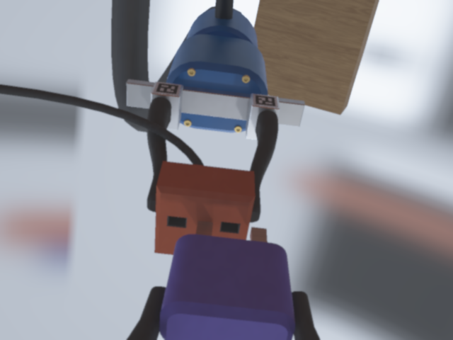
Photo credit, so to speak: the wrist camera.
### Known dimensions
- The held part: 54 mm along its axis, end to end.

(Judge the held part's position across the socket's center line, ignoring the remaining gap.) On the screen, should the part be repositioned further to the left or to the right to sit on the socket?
It should be repositioned further to the left.
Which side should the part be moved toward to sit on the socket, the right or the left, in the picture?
left
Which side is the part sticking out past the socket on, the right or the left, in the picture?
right
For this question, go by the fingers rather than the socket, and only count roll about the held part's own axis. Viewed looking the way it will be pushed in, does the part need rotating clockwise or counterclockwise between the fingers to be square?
counterclockwise
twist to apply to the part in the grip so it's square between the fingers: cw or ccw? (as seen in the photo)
ccw
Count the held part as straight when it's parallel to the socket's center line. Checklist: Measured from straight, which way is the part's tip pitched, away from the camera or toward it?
The tip is pitched 5.1° away from the camera.
